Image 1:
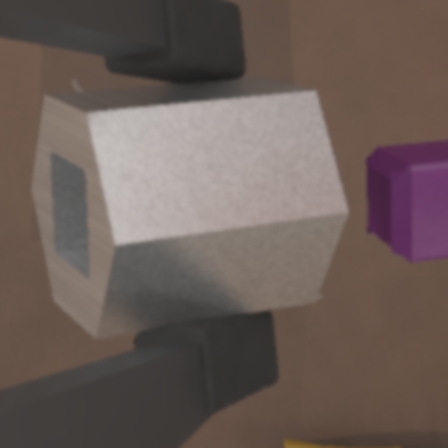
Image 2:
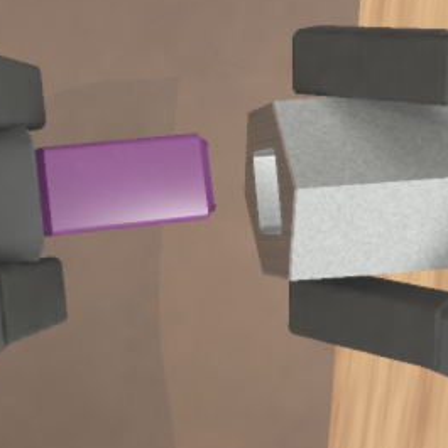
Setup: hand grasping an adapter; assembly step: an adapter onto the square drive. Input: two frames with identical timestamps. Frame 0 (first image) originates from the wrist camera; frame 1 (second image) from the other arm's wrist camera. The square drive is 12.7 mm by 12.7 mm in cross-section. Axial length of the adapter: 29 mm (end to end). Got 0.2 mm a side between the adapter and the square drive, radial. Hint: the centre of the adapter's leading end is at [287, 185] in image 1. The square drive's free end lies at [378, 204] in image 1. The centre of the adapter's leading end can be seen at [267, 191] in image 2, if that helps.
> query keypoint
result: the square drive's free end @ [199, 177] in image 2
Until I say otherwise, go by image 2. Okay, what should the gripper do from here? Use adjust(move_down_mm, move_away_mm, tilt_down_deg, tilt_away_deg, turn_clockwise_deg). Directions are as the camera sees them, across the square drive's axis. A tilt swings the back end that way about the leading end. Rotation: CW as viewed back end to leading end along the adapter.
adjust(-3.3, -1.7, -2, 12, 0)
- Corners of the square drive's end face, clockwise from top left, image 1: [363, 156], [393, 173], [394, 255], [365, 232]
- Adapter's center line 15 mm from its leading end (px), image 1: [180, 199]
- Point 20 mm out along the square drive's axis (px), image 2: [319, 165]
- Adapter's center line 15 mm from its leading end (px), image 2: [364, 184]
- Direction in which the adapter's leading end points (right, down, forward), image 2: [-1.00, 0.08, 0.02]
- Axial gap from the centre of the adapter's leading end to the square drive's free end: 11.6 mm
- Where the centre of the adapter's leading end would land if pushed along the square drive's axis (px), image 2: [197, 199]
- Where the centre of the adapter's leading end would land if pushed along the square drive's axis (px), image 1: [373, 177]
